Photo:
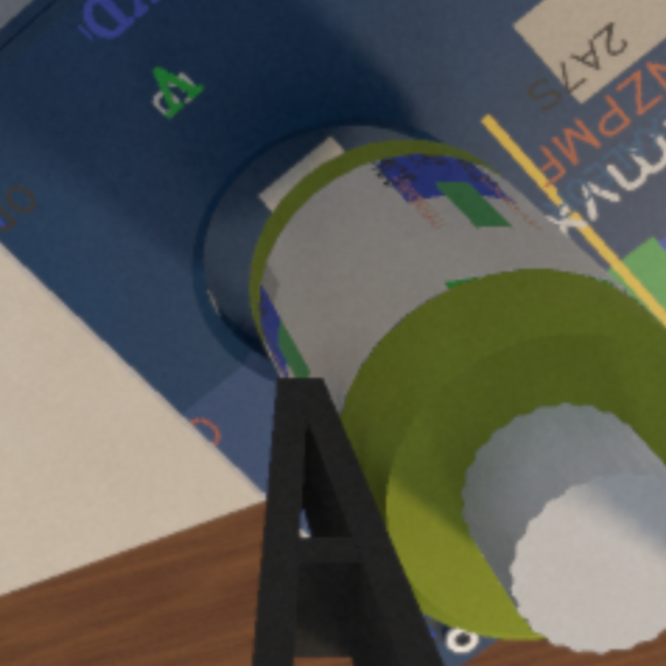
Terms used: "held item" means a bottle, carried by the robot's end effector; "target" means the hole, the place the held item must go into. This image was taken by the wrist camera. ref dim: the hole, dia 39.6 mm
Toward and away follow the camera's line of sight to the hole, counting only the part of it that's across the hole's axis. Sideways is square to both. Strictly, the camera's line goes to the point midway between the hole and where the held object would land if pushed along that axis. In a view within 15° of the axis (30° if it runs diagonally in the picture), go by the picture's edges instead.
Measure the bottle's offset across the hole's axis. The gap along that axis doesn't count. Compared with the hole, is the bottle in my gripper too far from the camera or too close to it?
It's too close to the camera.

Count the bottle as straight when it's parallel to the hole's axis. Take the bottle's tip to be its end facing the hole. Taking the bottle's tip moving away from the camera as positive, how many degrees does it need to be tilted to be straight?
-2°

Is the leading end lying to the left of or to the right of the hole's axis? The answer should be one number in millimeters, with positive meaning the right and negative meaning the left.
4

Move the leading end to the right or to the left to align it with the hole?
Left

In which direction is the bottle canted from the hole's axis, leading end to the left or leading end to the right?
Left

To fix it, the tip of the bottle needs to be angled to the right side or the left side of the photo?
It needs to be angled to the right side.
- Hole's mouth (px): [344, 259]
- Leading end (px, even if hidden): [387, 269]
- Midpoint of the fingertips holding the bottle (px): [493, 415]
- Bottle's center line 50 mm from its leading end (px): [551, 483]
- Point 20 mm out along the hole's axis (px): [384, 334]

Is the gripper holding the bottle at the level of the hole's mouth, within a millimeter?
No
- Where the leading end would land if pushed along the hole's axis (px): [363, 227]
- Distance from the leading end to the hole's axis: 6 mm
